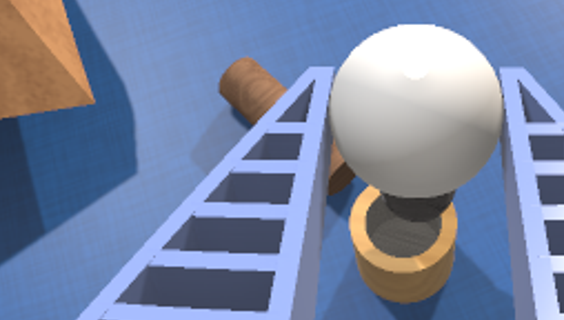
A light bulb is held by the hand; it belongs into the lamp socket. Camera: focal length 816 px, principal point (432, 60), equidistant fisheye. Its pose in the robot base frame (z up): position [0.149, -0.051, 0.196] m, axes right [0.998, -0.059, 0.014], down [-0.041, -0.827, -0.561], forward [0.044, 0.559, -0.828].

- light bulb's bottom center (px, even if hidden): (417, 187)
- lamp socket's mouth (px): (403, 222)
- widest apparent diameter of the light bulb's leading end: 70 px
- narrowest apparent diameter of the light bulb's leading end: 65 px
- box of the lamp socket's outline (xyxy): [365, 187, 441, 257]
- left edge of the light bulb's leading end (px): (382, 188)
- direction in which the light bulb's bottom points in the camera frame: [-0.01, 0.52, 0.86]
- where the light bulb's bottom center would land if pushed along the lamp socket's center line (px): (417, 206)
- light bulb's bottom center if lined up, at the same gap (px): (402, 204)
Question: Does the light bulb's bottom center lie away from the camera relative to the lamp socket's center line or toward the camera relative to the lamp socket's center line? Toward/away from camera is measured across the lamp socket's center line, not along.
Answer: away
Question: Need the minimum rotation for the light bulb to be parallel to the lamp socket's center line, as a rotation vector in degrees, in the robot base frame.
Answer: [-3, 0, 0]
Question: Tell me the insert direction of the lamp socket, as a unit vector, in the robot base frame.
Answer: [0.00, 0.00, -1.00]
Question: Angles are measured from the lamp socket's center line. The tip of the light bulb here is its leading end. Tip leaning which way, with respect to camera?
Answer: Away from the camera.
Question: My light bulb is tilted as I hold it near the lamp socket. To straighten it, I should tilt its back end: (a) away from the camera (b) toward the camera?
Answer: a
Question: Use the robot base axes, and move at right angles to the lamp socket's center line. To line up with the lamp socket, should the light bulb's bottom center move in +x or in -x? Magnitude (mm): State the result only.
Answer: -x, 3.5 mm
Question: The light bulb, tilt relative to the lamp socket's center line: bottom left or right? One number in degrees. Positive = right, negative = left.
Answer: 0
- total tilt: 3 deg
